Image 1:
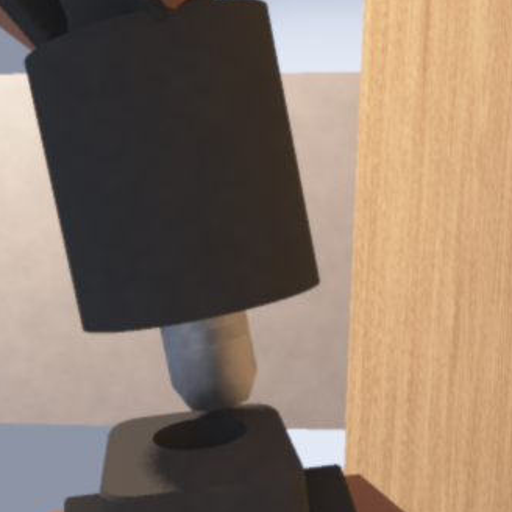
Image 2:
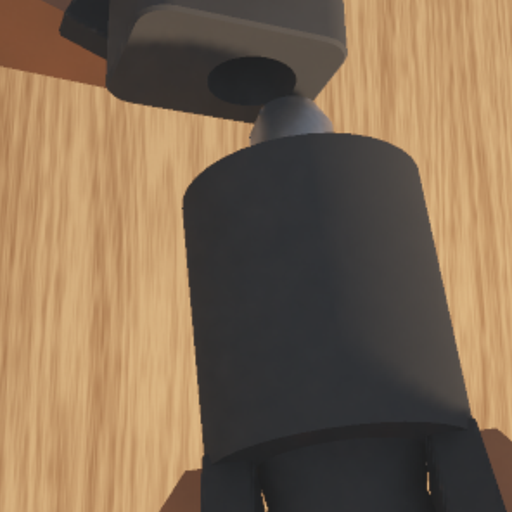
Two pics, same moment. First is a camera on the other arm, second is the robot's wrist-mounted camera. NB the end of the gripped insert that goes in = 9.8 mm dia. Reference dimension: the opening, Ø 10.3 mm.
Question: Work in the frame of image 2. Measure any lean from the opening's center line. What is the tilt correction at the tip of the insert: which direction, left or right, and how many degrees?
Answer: Right, 5.2°
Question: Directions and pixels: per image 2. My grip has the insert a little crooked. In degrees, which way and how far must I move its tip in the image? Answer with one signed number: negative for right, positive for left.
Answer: -5.2°
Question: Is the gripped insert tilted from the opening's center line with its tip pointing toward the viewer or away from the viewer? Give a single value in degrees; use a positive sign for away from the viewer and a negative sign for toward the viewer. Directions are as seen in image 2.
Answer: +1.9
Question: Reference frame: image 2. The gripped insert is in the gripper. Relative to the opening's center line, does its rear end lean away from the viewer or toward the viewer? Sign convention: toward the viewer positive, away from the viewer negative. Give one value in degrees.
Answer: +1.9
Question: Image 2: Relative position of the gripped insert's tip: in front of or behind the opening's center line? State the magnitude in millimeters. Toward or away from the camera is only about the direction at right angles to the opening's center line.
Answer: behind, 5 mm
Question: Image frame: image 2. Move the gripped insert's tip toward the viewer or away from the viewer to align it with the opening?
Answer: toward
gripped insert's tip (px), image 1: (219, 402)
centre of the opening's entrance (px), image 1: (199, 432)
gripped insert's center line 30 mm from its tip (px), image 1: (165, 139)
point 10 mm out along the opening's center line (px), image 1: (187, 343)
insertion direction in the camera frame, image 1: [0.15, 0.97, 0.17]
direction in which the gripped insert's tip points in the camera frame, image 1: [0.21, 0.97, 0.10]
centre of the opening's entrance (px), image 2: (251, 82)
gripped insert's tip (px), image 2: (288, 112)
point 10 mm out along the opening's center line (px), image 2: (253, 159)
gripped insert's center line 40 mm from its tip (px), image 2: (339, 448)
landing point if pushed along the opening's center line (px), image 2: (287, 102)
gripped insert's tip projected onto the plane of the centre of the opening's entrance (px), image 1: (221, 414)
